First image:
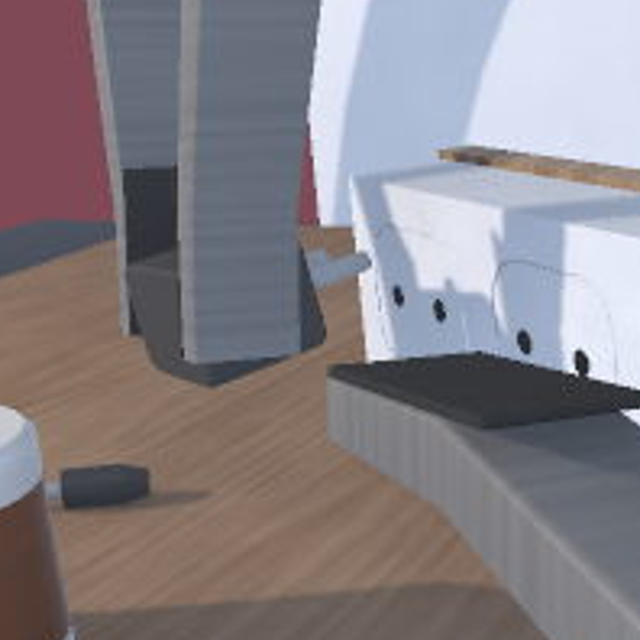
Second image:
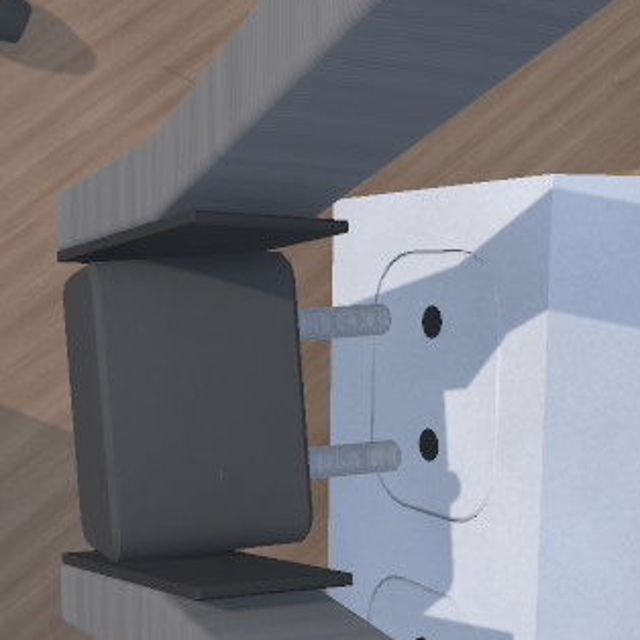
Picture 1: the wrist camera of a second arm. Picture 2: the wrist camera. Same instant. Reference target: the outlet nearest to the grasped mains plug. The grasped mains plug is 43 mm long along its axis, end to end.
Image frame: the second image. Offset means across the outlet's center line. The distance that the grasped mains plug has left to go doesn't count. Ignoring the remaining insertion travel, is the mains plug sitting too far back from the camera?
No.
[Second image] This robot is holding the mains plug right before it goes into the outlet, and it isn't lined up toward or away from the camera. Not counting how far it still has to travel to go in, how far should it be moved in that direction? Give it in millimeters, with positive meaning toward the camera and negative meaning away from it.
-13.0 mm
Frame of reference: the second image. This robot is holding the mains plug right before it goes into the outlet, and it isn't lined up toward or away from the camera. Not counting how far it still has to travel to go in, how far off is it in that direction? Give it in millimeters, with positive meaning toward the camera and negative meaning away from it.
+13.0 mm
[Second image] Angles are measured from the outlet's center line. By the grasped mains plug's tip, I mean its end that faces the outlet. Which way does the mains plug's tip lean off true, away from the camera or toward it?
Toward
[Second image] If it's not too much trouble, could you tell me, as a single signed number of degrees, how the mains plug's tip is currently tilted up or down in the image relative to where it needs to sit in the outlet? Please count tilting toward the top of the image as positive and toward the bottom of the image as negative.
+2°
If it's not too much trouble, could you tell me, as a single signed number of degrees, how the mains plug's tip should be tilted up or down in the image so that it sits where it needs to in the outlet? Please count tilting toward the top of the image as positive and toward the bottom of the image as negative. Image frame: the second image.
-2°
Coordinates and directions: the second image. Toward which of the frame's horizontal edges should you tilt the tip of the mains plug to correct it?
Toward the bottom edge
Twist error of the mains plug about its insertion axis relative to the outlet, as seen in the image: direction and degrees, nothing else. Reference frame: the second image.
counterclockwise 6°
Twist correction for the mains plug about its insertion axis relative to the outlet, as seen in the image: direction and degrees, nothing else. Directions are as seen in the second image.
clockwise 6°
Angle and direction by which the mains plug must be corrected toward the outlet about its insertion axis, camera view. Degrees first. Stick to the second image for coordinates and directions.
6° clockwise
